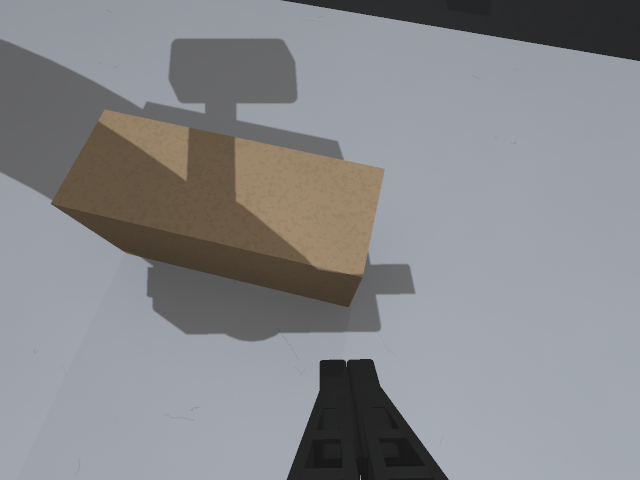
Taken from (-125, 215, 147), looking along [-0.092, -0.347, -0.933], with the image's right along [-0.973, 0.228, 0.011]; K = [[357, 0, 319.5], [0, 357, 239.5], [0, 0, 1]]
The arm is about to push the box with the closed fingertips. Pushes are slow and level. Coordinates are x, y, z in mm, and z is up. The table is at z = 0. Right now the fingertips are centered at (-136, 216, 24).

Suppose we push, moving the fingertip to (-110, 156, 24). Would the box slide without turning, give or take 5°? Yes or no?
No
